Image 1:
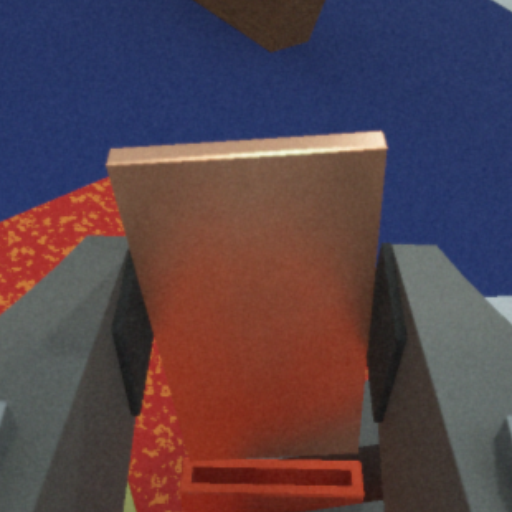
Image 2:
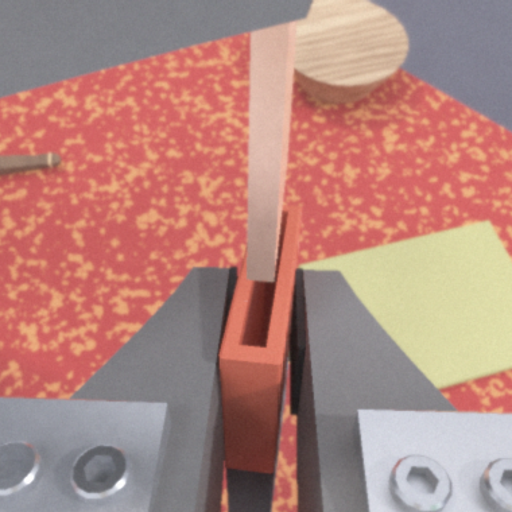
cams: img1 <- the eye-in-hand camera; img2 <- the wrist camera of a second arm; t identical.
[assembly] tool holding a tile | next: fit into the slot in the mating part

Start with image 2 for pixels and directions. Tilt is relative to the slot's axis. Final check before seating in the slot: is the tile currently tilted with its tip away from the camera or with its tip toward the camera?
It is tilted with its tip 4° toward the camera.
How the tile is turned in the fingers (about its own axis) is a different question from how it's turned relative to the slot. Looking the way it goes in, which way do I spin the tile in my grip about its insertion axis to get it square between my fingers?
Clockwise
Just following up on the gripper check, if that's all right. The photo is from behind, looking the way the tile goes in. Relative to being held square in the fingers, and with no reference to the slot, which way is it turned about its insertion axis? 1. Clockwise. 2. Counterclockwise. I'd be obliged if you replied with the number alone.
2
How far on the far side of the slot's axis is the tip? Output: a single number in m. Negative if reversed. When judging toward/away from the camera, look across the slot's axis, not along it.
-0.0001
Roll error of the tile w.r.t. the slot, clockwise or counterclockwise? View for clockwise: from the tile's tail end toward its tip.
counterclockwise
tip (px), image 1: (273, 450)
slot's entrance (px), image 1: (271, 476)
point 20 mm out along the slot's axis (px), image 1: (273, 416)
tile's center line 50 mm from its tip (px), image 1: (253, 230)
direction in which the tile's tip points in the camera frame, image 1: [0.06, 0.67, 0.74]
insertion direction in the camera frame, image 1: [-0.01, 0.67, 0.74]
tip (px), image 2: (270, 213)
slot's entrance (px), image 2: (267, 268)
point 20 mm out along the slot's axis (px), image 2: (272, 129)
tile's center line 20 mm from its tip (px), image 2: (278, 38)
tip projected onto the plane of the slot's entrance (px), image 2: (268, 269)
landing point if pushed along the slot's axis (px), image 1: (272, 475)
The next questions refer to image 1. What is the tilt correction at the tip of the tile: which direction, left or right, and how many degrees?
Left, 4°
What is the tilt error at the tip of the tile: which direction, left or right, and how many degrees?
Right, 4°
